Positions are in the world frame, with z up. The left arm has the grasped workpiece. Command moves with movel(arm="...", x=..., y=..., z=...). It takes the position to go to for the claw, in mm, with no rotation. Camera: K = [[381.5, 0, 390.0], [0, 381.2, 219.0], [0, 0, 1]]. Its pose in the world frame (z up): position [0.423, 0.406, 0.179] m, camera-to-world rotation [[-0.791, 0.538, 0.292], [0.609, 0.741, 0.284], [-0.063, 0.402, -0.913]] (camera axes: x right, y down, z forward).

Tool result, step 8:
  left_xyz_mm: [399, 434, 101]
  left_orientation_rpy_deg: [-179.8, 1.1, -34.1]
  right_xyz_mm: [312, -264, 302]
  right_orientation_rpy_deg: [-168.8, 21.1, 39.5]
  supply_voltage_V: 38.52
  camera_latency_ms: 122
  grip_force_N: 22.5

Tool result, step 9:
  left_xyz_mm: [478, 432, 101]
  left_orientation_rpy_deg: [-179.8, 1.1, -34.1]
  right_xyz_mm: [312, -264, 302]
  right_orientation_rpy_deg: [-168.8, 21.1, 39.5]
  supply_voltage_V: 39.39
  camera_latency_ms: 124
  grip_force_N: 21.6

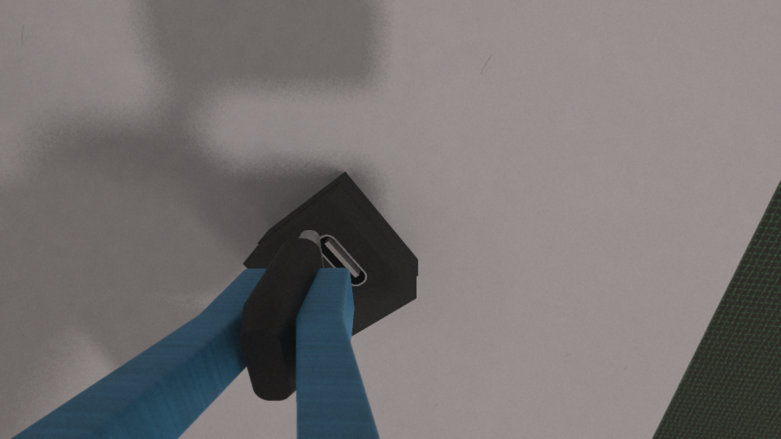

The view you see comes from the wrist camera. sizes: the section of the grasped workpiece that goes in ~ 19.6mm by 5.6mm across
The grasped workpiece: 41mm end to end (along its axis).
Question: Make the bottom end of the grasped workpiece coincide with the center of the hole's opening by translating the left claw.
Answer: movel(arm="left", x=478, y=441, z=88)
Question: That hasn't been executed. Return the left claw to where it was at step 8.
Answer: movel(arm="left", x=399, y=434, z=101)
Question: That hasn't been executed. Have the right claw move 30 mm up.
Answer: movel(arm="right", x=312, y=-264, z=332)
